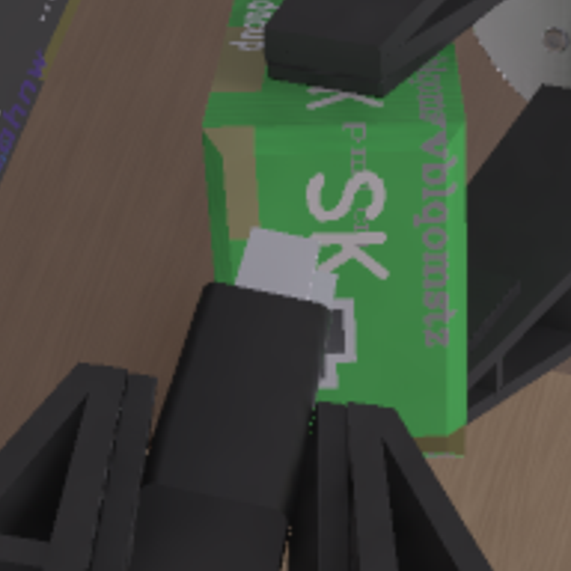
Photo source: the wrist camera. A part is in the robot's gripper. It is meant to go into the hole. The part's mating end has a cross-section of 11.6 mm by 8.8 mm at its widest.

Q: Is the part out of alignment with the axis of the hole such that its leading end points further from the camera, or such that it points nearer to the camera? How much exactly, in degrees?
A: Nearer, 2°
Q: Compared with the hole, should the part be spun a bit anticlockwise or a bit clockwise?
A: anticlockwise
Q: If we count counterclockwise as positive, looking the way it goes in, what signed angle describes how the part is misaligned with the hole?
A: -12°
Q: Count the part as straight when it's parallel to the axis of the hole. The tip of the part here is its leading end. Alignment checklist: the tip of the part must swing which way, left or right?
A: left
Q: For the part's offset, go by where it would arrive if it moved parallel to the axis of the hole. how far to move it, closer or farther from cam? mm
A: farther, 13.0 mm
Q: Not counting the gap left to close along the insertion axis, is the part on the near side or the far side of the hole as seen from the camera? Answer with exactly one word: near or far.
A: near
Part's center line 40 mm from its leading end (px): [205, 562]
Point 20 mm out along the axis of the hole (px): [280, 440]
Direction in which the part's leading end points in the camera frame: [0.09, -0.40, 0.91]
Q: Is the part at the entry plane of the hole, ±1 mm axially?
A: No
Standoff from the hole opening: 12.2 mm
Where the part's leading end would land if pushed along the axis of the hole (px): [284, 224]
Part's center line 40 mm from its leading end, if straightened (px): [248, 552]
